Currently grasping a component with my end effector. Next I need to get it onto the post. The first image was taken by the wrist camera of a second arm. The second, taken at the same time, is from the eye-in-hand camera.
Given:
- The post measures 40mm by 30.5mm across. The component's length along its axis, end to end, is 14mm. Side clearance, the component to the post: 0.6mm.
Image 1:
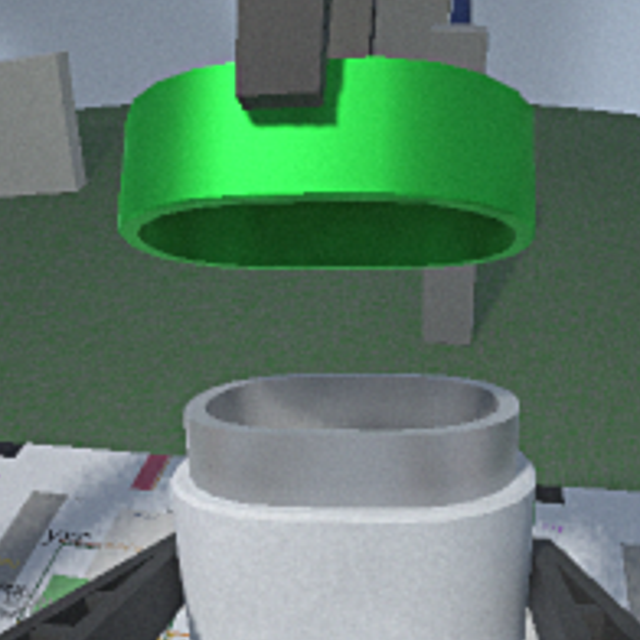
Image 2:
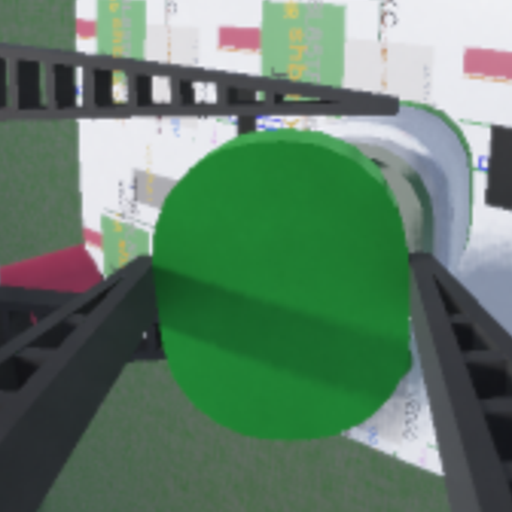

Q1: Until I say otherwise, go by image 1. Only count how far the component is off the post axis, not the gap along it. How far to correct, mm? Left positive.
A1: -3 mm
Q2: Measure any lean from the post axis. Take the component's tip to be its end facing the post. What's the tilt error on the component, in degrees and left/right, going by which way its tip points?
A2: 1.7° left
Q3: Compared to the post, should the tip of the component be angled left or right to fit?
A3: Right.
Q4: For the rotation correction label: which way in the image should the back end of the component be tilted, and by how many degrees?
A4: Left, 1.7°
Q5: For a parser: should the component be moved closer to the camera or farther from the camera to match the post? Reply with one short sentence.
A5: It should be moved farther from the camera.
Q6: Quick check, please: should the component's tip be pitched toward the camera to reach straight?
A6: No
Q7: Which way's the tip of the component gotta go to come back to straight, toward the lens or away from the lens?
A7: Away
